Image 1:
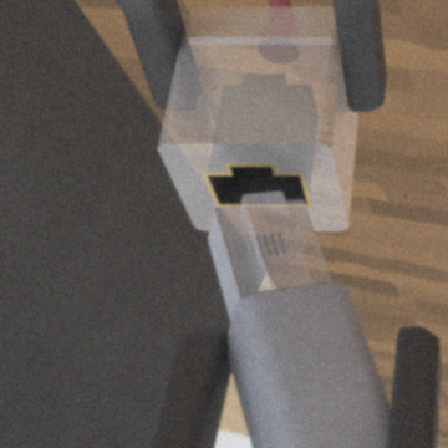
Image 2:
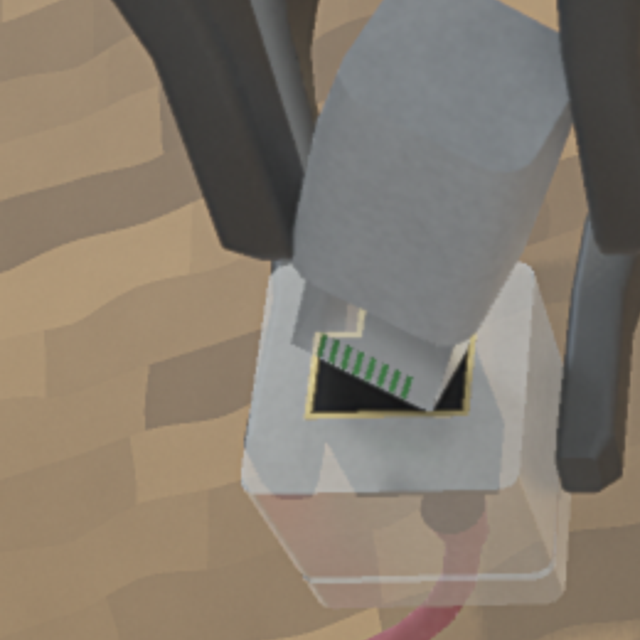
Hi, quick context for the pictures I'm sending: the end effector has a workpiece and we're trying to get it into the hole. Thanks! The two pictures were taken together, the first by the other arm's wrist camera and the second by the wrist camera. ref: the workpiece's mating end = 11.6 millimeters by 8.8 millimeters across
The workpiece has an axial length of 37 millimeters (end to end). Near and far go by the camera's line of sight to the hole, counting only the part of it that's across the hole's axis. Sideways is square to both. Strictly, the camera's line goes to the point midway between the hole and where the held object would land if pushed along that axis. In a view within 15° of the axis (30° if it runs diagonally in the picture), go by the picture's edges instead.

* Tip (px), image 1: (255, 218)
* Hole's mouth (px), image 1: (258, 190)
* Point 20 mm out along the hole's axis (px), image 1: (238, 327)
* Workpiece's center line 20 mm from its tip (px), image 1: (296, 349)
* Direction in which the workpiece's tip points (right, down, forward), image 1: [-0.36, -0.79, 0.50]
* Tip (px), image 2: (379, 347)
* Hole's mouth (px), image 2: (391, 374)
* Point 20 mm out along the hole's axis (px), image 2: (326, 236)
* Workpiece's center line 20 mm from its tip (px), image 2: (421, 211)
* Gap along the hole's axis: 4 mm
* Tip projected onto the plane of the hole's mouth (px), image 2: (392, 374)
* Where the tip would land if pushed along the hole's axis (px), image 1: (259, 190)
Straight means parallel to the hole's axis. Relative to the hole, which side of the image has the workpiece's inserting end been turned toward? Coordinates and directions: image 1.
Left
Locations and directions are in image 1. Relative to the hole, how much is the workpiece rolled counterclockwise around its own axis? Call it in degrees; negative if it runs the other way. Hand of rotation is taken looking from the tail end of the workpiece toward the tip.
-20.5
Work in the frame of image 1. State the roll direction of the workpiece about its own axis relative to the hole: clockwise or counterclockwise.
Clockwise
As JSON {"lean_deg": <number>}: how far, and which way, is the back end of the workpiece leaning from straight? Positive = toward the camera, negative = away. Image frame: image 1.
{"lean_deg": 6.1}
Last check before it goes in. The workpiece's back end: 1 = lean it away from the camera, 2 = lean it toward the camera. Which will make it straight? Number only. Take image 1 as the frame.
1
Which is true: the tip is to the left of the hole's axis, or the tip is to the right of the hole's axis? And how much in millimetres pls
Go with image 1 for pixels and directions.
0 mm
